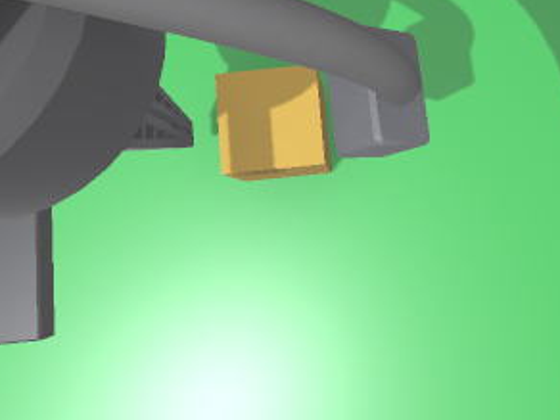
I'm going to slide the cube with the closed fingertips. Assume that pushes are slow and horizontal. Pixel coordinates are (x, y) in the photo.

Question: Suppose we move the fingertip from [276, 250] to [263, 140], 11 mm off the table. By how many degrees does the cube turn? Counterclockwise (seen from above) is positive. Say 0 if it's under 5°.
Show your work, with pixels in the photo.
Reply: In the photo, it goes mostly up.
The center of mass is at [278, 127]. Projected to the push's height, it's at [282, 131].
The push's line passes left of the center of mass.
Pushing up, left of the center of mass, turns it clockwise.
Answer: -21
